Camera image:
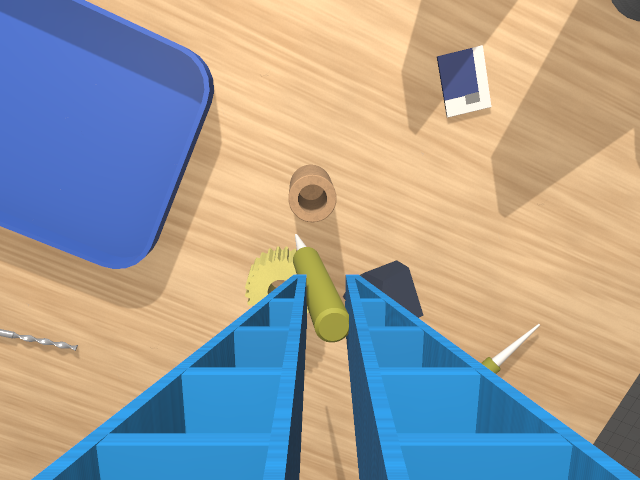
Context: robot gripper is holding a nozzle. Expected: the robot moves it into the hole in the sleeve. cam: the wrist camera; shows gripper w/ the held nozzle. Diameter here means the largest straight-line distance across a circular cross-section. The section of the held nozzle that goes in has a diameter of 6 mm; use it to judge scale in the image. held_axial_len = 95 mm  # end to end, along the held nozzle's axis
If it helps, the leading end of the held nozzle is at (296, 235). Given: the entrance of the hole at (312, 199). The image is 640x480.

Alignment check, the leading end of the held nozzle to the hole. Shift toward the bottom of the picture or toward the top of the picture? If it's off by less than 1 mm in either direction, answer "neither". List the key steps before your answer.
Tip at (296, 235), hole at (312, 199)
Gap along the axis ≈ 20.7 mm
Pushed straight in, it lands at (296, 224)
Its miss has a component of 25.3 px toward the bottom of the picture
Scale that way ≈ 2.05 px/mm
Offset = 25.3 / 2.05 = 12.3 mm
Answer: up
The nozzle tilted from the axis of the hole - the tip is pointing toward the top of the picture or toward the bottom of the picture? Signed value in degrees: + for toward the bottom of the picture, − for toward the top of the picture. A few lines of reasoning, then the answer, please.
Tip at (296, 235)
50 mm back along its center line: (311, 272)
If it were straight, that would be at (295, 270)
The difference has a component of 2.1 px toward the bottom of the picture
At about 2.71 px/mm, that's 2.1 / 2.71 = 0.8 mm
Its back end leans asin(0.8 / 50) = 1° that way, so its tip points toward the top of the picture
Answer: -1
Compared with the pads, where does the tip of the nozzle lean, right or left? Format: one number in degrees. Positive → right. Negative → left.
-9
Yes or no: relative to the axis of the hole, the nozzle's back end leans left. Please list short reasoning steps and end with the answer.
Tip at (296, 235)
50 mm back along its center line: (311, 272)
If it were straight, that would be at (295, 270)
The difference has a component of 16.0 px right
At about 2.85 px/mm, that's 16.0 / 2.85 = 5.6 mm
Its back end leans asin(5.6 / 50) = 6° that way, so its tip points left
Answer: no
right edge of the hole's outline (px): (327, 198)
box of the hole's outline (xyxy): [297, 184, 327, 213]
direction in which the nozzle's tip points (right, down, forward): [-0.15, -0.27, 0.95]
